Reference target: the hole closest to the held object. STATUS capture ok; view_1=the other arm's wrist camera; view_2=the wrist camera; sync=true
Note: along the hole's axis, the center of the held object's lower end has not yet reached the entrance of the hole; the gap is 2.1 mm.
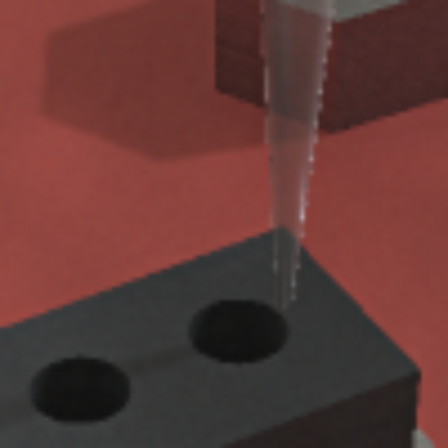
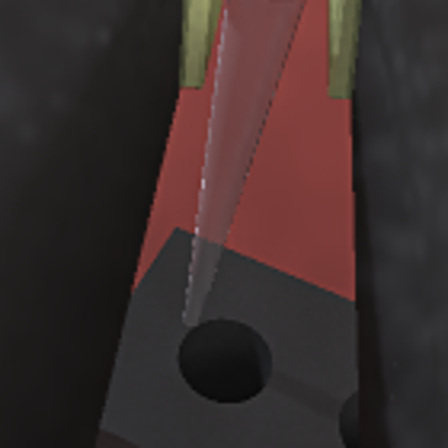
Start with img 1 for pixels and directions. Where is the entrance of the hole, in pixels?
(238, 331)
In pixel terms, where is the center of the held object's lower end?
(283, 303)
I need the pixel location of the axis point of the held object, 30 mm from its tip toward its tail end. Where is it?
(295, 43)
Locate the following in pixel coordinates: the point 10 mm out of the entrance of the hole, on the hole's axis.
(240, 250)
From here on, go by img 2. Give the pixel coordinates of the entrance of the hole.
(225, 359)
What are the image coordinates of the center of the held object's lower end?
(191, 320)
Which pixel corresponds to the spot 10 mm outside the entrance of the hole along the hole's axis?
(244, 284)
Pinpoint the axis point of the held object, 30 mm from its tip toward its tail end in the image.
(245, 85)
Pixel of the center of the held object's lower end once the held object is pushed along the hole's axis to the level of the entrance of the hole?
(187, 336)
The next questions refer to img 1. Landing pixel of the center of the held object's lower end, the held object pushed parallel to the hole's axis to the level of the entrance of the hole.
(283, 319)
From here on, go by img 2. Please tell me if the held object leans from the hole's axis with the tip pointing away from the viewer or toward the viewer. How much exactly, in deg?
0 degrees
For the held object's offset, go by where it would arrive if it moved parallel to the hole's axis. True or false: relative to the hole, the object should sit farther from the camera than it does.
False
